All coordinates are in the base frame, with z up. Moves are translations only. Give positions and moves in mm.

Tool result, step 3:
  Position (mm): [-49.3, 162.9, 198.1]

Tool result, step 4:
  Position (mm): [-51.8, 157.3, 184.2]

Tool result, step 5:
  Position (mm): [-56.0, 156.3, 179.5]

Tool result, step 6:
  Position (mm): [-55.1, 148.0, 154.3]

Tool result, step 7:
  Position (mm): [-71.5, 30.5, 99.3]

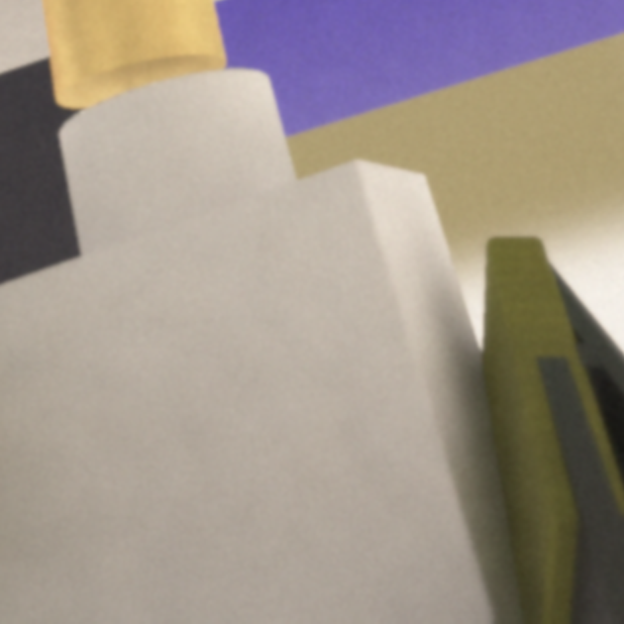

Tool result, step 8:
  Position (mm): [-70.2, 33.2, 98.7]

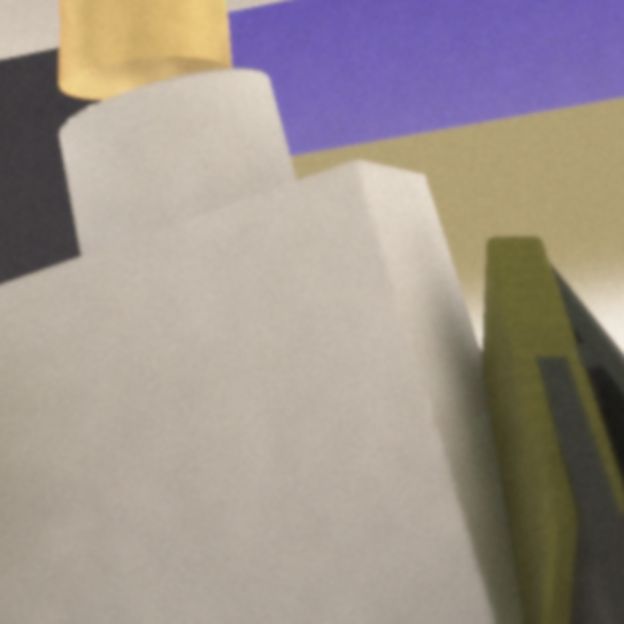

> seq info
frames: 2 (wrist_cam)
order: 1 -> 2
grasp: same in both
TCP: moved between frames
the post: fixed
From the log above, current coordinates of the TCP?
[-70.2, 33.2, 98.7]
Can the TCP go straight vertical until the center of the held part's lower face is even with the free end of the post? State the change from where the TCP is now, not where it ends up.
[0.0, 0.0, -4.0]
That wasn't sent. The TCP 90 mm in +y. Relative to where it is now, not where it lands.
[0.0, 90.0, 0.0]
